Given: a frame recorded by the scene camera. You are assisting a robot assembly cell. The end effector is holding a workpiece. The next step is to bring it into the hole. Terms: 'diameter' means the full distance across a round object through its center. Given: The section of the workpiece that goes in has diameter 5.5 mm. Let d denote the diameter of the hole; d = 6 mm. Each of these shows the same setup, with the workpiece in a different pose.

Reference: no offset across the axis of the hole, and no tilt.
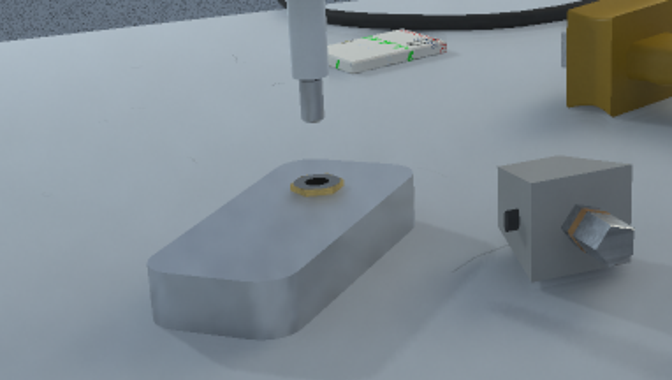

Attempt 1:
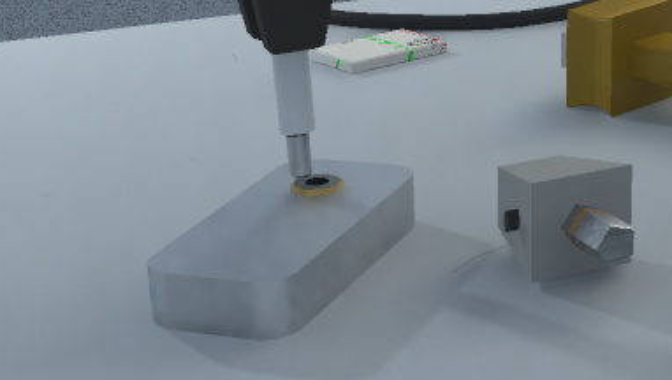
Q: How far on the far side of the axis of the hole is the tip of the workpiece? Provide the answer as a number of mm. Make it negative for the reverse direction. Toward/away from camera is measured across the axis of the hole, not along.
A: -0.7
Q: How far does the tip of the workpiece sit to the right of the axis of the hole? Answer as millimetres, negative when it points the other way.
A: -3.6
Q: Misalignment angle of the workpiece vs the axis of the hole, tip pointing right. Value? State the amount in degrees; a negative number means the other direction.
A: 1.6
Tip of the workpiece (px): (301, 176)
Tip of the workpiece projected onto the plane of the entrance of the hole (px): (301, 183)

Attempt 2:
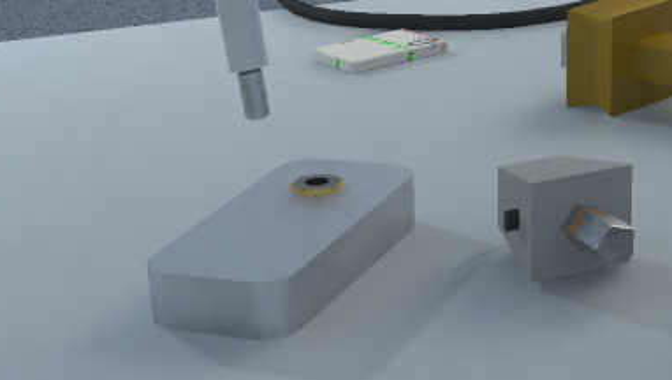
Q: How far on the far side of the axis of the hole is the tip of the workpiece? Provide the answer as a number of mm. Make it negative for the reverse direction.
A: -29.6
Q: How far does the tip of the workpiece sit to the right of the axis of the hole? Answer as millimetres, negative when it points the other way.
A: -12.3
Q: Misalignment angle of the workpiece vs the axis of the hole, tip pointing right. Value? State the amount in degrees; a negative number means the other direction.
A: 6.3
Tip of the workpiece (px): (258, 118)
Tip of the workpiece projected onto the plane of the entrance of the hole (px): (266, 227)

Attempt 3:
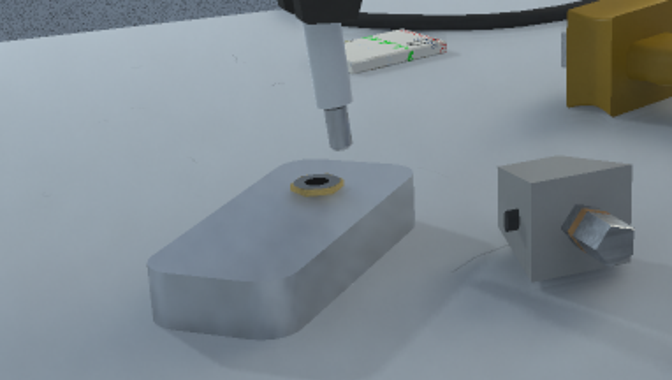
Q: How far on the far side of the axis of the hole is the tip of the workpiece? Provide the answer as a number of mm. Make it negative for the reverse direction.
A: 1.4
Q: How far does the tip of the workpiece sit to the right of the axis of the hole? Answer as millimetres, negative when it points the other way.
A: 6.4
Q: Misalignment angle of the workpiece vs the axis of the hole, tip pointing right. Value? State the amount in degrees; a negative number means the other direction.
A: 5.7
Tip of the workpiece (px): (341, 148)
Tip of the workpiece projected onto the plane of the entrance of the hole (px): (343, 177)

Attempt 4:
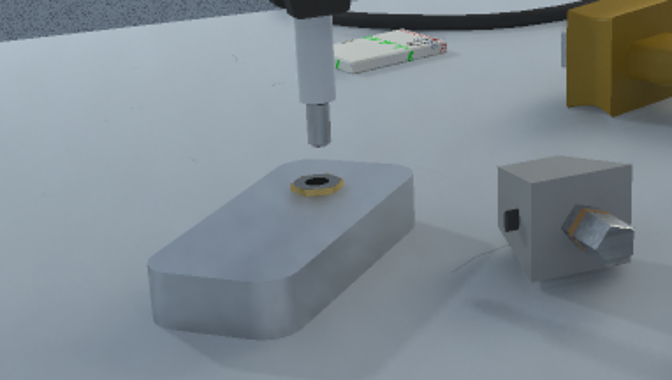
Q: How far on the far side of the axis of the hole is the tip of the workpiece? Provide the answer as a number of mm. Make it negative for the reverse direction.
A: -4.0
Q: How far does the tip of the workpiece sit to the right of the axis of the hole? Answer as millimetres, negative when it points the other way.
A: 1.2
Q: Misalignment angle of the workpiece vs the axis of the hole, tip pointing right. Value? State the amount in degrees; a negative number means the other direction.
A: -0.3
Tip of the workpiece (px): (319, 144)
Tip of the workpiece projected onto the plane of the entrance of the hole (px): (322, 186)

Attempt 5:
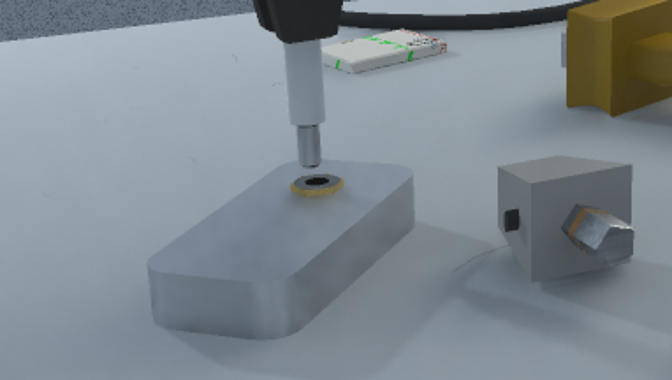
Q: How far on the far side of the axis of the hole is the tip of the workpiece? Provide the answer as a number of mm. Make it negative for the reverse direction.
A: 1.6
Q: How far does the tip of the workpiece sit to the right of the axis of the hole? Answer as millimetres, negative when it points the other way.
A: -1.3
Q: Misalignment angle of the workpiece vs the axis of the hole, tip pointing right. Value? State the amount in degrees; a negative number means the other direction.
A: 0.3
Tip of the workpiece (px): (310, 165)
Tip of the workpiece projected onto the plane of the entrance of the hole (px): (311, 180)
